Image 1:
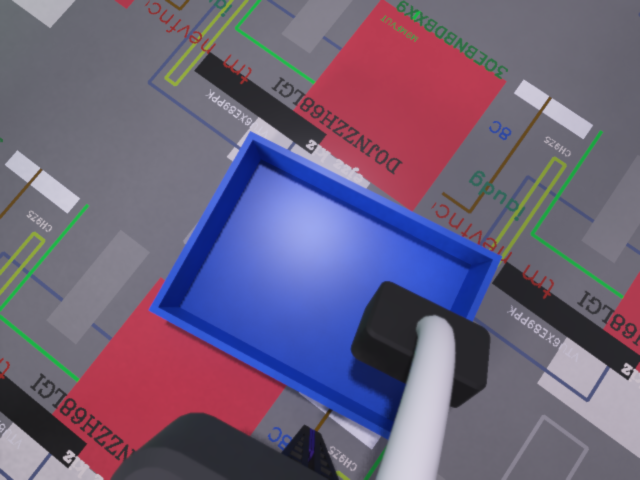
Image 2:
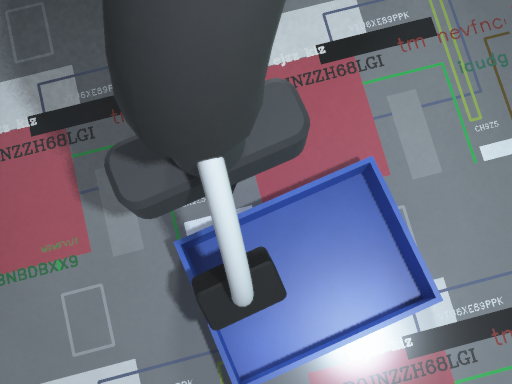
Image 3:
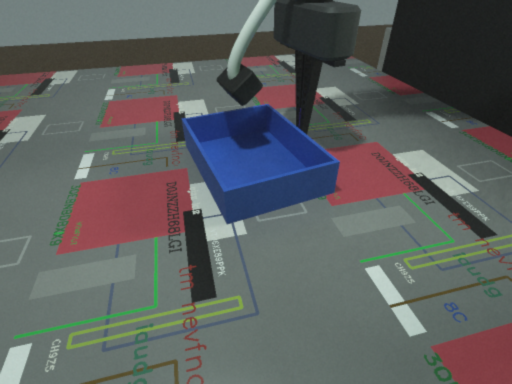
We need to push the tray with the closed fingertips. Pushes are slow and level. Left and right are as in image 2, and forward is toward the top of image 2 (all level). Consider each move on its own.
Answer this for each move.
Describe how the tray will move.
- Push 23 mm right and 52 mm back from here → It slides, and turns counterclockwise by about 10° (seen from above).
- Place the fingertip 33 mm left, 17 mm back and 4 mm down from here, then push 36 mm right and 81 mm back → It slides, and turns counterclockwise by about 30° (seen from above).
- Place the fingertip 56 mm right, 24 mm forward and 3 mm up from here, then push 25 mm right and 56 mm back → It slides, and turns clockwise by about 10° (seen from above).
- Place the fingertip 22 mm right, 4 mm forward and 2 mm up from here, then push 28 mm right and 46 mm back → It slides along with almost no turn.
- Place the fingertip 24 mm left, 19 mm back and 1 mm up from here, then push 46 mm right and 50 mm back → It slides, and turns counterclockwise by about 15° (seen from above).
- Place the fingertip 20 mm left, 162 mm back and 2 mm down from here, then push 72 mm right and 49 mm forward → It slides, and turns counterclockwise by about 15° (seen from above).
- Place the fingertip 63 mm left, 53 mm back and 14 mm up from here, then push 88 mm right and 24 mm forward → It slides, and turns clockwise by about 20° (seen from above).
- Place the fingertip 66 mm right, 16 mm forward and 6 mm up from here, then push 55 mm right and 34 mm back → It slides, and turns clockwise by about 25° (seen from above).
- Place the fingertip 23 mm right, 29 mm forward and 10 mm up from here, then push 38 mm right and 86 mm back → It slides along with almost no turn.
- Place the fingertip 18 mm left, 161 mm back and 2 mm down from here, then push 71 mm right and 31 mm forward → It slides, and turns counterclockwise by about 20° (seen from above).
